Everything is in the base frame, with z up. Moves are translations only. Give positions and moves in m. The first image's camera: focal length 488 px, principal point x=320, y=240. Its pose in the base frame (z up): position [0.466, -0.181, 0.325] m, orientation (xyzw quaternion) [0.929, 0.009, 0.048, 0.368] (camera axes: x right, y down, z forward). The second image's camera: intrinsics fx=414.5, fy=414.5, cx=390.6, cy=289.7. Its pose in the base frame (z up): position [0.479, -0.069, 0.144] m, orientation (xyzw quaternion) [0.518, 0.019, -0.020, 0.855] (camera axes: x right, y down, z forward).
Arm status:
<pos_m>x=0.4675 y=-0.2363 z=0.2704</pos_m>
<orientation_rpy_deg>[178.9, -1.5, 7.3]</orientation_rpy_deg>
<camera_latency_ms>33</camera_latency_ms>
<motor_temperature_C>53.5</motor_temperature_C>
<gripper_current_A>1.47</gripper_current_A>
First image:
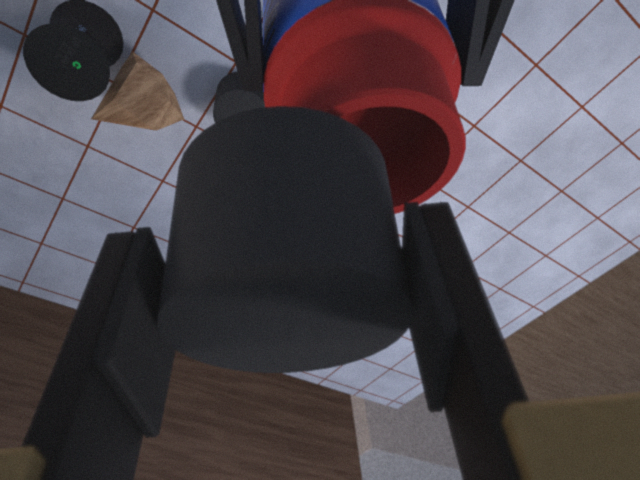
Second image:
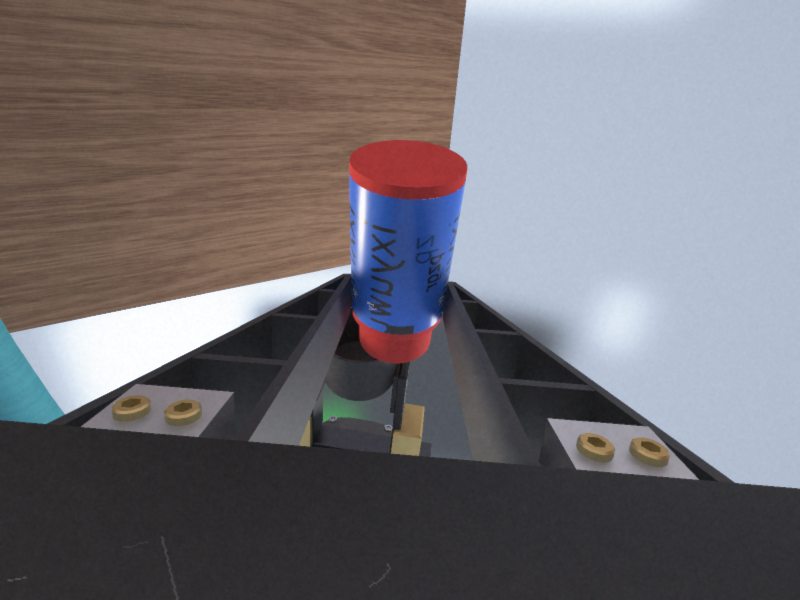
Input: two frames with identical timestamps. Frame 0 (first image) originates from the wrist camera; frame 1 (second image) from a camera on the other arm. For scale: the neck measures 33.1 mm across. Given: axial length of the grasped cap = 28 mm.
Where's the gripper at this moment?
x=0.4675 y=-0.2363 z=0.2704
